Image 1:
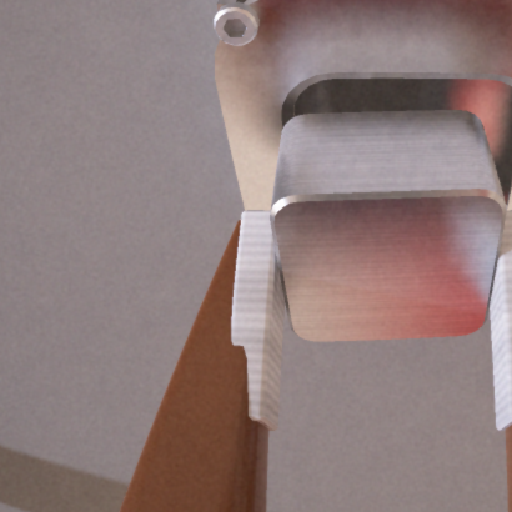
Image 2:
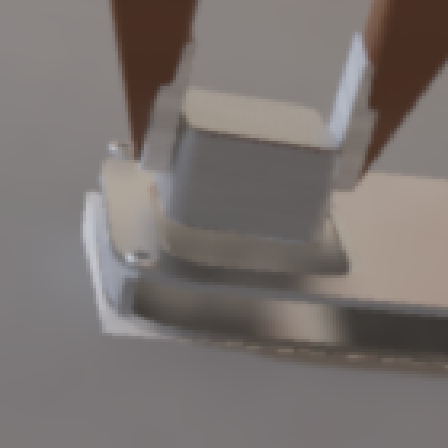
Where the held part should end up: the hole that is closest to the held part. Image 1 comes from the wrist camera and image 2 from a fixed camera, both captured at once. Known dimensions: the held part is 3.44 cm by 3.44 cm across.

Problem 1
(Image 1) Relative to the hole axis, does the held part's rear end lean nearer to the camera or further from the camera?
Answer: Nearer
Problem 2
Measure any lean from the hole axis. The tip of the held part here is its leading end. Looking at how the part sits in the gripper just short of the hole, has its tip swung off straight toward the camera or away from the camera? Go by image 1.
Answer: Its tip has swung 6° away from the camera.
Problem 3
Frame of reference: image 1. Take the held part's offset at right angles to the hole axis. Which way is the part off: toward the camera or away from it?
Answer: Away from the camera, 0.9 mm.
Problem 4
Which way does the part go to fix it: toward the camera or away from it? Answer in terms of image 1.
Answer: Toward the camera, 0.9 mm.
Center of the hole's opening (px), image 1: (409, 170)
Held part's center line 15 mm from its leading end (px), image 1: (387, 247)
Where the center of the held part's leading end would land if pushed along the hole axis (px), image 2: (232, 224)
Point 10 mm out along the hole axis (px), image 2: (260, 184)
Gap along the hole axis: 3.6 mm
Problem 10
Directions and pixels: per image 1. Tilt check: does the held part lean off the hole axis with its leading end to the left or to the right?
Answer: Left
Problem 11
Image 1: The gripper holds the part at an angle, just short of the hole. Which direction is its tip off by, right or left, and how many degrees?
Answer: Left, 3 degrees
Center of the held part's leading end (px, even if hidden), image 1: (383, 188)
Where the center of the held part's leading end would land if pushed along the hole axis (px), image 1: (383, 174)
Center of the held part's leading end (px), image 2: (235, 209)
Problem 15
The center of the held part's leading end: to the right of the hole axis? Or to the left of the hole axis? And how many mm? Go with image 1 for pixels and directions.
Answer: Left, 4.7 mm
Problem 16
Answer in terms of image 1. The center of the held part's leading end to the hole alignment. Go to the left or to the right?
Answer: Right
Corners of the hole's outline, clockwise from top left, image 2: (155, 177), (325, 196), (358, 275), (171, 256)
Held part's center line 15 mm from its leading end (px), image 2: (249, 145)
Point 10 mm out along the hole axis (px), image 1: (410, 211)
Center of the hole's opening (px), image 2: (252, 224)
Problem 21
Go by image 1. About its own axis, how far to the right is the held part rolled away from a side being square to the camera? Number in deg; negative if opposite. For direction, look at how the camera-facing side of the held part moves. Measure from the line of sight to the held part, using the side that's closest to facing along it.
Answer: 2
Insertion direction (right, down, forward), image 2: [-0.15, 0.91, 0.39]
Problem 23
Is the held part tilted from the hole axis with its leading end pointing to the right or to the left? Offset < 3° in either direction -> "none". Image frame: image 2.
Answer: none
